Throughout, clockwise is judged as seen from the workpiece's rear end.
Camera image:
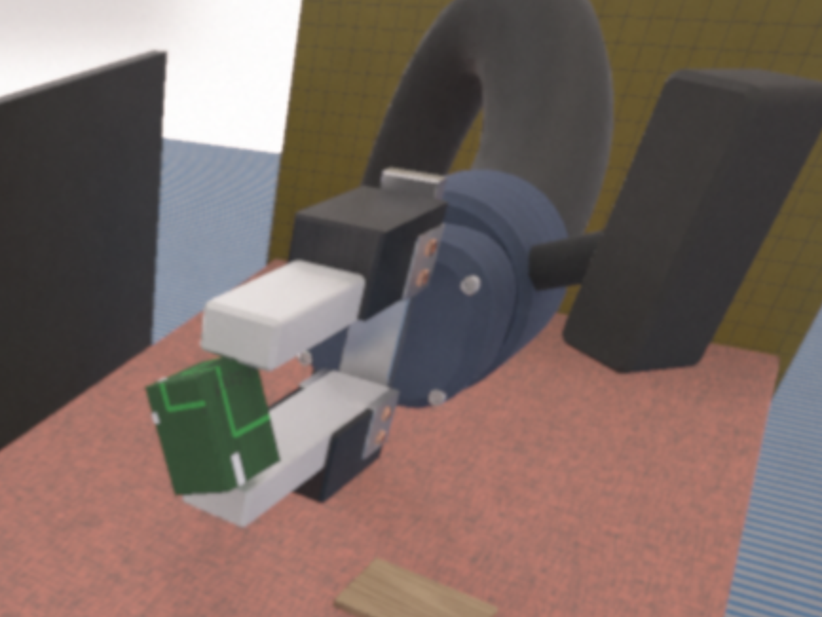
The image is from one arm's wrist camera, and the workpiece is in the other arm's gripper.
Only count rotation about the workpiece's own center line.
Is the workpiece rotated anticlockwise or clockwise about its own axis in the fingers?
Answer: clockwise
